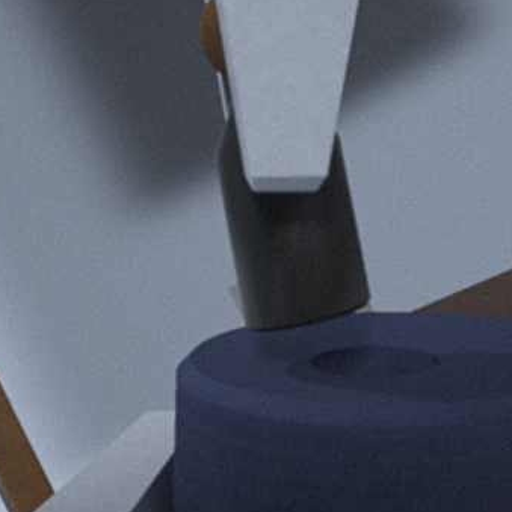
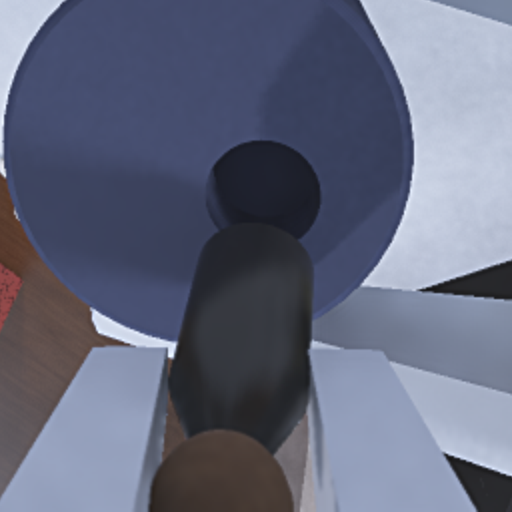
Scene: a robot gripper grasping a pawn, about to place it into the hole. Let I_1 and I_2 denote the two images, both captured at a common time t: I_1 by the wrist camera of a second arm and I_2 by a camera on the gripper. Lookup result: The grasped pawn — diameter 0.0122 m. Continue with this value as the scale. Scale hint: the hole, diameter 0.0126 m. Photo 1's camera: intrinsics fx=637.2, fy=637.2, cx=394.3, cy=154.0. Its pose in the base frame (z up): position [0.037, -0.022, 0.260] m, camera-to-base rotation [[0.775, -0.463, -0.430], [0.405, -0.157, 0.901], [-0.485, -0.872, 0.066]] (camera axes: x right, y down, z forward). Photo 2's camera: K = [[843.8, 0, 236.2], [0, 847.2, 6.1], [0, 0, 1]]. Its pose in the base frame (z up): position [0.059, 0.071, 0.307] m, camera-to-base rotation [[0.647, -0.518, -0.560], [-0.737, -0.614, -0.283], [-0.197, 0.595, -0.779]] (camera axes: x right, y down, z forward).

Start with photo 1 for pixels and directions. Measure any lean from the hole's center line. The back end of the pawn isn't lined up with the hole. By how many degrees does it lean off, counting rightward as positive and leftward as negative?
-11°
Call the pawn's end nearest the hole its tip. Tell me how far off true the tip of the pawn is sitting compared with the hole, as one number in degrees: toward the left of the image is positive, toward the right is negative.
-11°
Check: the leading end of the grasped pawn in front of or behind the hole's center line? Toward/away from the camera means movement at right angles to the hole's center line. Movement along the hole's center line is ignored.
in front
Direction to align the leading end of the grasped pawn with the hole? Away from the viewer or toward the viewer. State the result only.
away
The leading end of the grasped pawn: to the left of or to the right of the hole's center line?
left
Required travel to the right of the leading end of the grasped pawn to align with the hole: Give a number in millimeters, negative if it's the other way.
6.3
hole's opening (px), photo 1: x=374, y=360
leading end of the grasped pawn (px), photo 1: x=309, y=315
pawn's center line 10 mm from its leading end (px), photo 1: x=290, y=213
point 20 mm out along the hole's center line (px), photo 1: x=374, y=156
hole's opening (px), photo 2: x=262, y=196
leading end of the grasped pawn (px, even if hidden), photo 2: x=255, y=270
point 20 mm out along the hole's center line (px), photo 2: x=254, y=285
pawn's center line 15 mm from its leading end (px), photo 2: x=239, y=378
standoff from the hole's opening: 4.5 mm
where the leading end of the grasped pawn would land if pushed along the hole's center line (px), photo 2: x=257, y=250
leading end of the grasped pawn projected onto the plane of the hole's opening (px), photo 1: x=309, y=363
